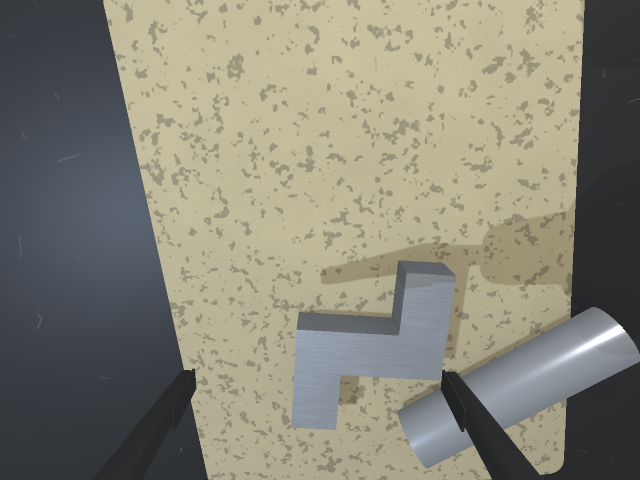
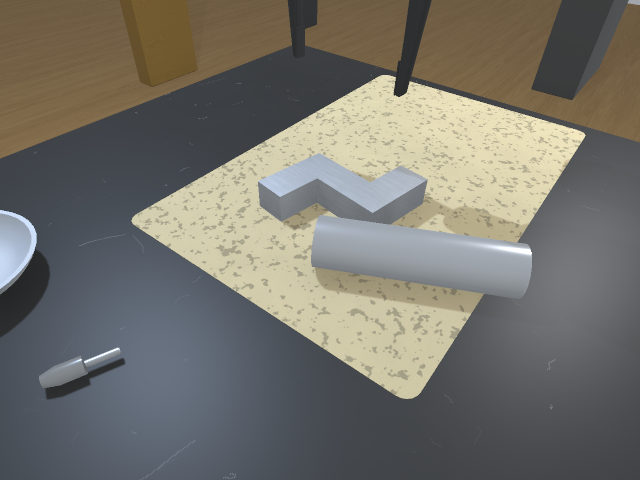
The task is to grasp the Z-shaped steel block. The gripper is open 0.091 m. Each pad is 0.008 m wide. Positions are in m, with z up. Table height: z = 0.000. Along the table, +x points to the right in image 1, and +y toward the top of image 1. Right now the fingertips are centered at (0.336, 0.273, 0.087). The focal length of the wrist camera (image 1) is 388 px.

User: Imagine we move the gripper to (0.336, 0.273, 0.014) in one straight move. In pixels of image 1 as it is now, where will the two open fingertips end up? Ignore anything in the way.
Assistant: (236, 301) and (401, 302)

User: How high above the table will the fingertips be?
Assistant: 0.014 m

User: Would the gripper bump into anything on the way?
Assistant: Yes

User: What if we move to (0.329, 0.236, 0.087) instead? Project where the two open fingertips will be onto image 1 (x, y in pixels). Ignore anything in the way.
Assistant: (186, 460) and (418, 461)

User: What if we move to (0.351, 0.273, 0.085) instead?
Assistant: (238, 376) and (481, 377)

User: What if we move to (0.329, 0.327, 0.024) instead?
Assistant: (213, 207) and (397, 208)
